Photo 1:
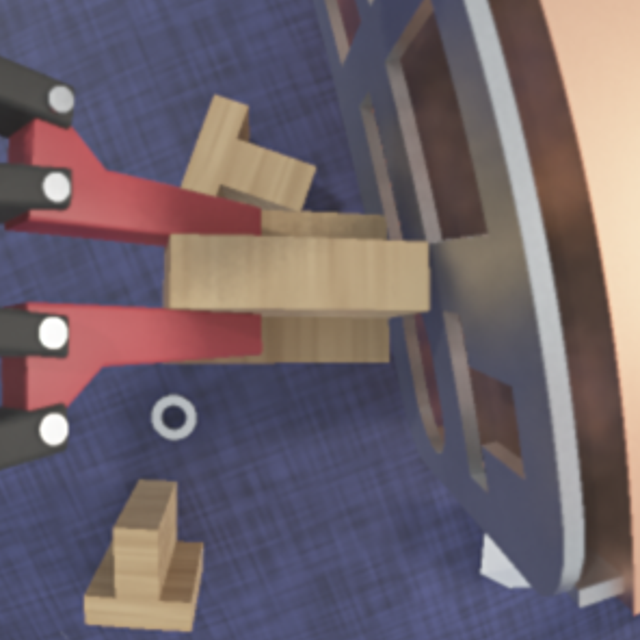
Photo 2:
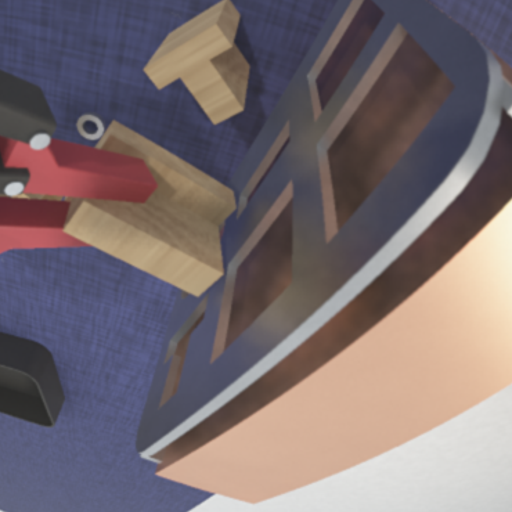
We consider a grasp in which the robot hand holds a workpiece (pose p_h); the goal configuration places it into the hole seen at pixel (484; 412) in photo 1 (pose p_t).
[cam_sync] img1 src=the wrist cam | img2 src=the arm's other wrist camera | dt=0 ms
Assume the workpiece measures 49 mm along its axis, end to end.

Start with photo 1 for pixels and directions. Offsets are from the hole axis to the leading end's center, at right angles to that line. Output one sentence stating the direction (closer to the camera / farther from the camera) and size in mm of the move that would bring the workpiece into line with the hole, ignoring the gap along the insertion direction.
Move it 25.3 mm closer to the camera.
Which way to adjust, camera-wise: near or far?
Near.
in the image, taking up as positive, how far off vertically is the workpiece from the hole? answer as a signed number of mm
+28.0 mm
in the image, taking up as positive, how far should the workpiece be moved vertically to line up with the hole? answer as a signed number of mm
-28.0 mm
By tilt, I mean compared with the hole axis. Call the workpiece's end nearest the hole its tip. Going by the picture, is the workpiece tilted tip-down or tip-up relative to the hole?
tip-down
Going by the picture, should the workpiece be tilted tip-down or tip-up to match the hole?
tip-up
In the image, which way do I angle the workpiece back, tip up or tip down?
Tip up
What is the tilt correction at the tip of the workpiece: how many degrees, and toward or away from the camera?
11.5° toward the camera
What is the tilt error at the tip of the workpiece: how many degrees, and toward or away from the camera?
11.5° away from the camera
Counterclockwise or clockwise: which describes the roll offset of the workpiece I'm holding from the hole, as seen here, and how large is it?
Counterclockwise, 6.2°.
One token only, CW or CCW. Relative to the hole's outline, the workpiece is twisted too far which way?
CCW
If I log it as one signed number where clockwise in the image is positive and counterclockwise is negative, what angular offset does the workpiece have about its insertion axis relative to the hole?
-6.2°
